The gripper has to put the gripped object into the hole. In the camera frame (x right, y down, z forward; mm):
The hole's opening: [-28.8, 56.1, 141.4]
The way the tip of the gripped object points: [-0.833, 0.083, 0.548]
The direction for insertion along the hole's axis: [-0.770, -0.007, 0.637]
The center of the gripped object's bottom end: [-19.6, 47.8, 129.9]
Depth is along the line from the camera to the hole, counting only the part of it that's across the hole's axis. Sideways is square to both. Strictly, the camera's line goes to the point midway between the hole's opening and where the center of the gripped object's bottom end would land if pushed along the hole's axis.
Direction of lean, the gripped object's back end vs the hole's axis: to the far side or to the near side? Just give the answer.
Far side
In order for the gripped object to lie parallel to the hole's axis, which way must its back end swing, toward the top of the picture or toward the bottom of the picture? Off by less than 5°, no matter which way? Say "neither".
Down
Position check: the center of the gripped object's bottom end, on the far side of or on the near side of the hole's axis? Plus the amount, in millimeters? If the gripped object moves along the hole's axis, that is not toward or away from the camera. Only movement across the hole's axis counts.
Near side, 6.9 mm
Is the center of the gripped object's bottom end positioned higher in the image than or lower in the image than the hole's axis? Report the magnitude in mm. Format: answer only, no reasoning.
Higher, 5.7 mm
